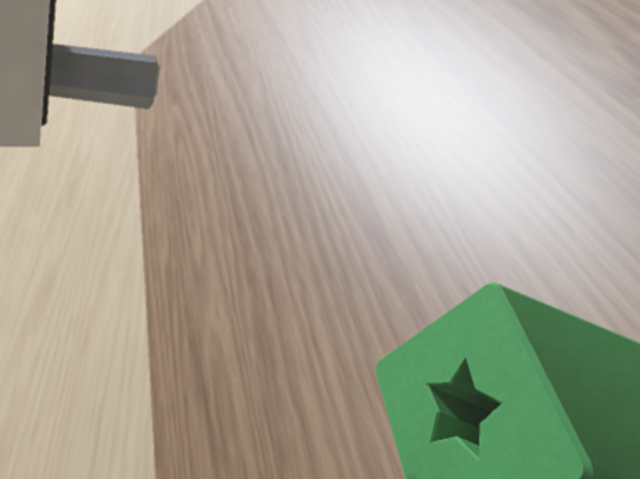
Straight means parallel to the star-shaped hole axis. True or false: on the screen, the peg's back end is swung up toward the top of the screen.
False
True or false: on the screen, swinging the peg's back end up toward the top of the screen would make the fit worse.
False
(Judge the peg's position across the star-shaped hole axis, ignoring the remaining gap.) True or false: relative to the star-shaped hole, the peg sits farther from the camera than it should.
True
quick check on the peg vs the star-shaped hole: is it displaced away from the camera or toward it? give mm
away from the camera, 29.7 mm
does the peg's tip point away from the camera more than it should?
no
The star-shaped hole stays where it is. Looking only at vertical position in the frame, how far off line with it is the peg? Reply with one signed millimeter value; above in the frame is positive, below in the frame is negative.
+21.8 mm
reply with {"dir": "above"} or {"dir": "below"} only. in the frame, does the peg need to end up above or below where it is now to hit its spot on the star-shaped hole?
{"dir": "below"}
